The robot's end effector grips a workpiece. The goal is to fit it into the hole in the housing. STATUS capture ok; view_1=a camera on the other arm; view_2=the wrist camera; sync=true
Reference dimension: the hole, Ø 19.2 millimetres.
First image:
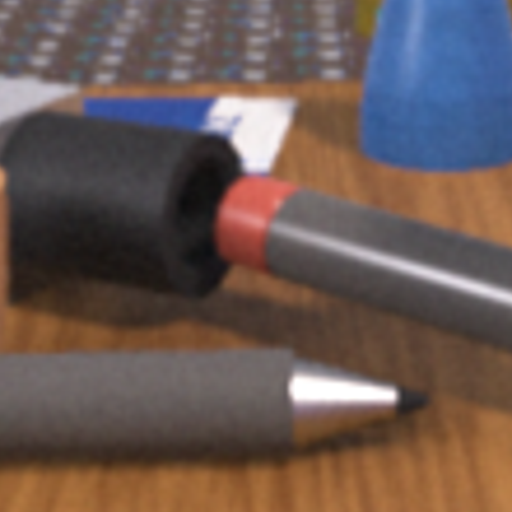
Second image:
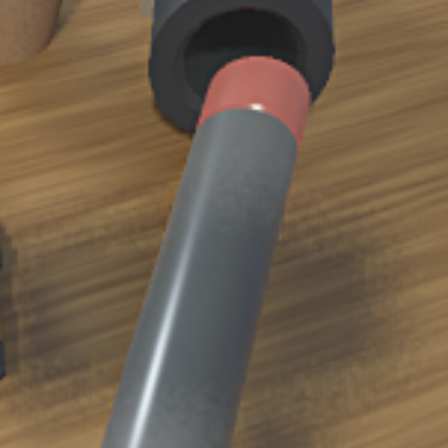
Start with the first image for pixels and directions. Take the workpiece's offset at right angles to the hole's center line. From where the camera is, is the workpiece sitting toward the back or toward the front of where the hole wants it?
back

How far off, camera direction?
4 mm too far from the camera.

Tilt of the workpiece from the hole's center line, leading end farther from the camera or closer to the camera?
farther

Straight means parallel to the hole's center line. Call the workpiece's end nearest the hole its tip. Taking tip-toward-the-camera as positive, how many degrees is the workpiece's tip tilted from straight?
-8 degrees

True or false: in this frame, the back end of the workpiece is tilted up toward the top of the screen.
False

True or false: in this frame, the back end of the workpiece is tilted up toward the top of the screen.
False
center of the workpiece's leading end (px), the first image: (242, 218)
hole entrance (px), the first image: (206, 216)
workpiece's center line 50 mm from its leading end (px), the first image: (469, 287)
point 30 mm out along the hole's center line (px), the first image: (351, 240)
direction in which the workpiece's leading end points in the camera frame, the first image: [-0.84, -0.23, 0.50]
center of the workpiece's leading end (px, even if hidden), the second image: (259, 96)
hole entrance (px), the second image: (239, 67)
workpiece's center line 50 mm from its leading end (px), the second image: (193, 339)
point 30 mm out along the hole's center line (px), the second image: (236, 199)
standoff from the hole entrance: 6 mm
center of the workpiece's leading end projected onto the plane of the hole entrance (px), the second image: (259, 73)
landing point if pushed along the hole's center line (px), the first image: (216, 214)
